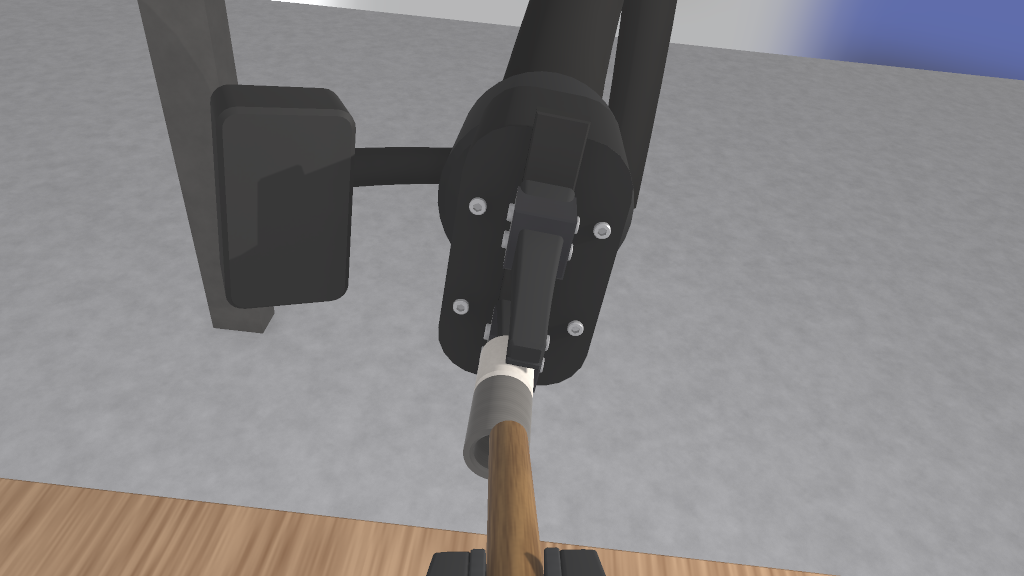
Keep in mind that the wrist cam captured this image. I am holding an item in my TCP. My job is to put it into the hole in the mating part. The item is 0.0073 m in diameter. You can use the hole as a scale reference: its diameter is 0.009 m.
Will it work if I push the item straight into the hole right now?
No. Tilt the item's rear end 3° left and 17° away from the camera, pivoting on its tip. Move the item 2 mm left and 6 mm away from the camera. Then slide it straight in.
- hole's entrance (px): [496, 455]
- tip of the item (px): [508, 438]
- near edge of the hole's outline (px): [498, 437]
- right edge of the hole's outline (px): [519, 457]
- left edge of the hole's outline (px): [473, 452]
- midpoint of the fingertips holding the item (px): [515, 568]
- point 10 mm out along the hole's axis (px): [491, 492]
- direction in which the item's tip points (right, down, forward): [-0.02, -0.18, 0.98]
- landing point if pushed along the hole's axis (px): [509, 432]
